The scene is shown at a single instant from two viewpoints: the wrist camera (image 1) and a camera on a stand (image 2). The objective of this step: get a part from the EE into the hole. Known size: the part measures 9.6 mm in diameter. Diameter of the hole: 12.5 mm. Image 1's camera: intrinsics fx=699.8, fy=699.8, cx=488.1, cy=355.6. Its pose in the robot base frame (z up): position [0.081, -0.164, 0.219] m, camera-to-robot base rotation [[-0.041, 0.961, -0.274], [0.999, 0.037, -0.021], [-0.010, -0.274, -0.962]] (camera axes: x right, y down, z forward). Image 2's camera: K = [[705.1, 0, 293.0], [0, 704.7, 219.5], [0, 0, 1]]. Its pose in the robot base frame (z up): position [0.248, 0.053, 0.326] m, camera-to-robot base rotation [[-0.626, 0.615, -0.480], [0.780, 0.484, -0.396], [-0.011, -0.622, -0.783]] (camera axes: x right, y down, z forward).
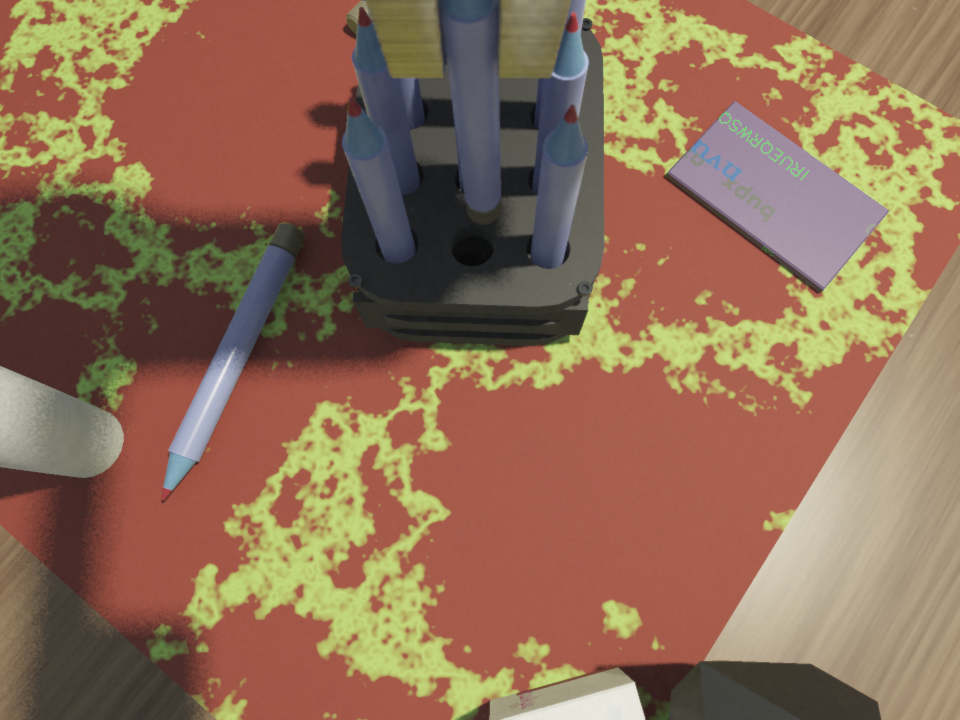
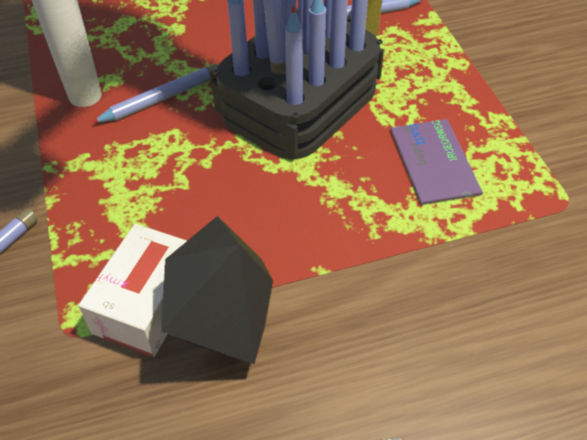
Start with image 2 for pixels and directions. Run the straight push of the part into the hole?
Not yet. Tilt the part's top 3° to the right and 2° further from the camera, pivoting on its bottom. Move the part 7.4 mm to the left and 3.7 mm nearer to the camera. Then guide it straight in.
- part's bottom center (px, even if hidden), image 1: (483, 209)
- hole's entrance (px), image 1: (472, 245)
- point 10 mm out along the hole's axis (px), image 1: (471, 230)
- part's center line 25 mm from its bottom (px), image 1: (480, 166)
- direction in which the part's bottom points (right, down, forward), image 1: [0.03, 0.22, 0.98]
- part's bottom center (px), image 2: (278, 69)
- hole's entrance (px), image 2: (267, 83)
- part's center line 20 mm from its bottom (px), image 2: (276, 44)
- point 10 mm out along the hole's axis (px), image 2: (266, 70)
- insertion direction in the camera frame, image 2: [0.01, 0.62, 0.78]
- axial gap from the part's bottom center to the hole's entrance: 7.2 mm
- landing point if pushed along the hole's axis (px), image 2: (279, 79)
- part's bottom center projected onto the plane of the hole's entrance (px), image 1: (484, 221)
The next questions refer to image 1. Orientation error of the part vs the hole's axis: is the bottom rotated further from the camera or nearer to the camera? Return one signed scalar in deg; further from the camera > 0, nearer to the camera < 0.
+3
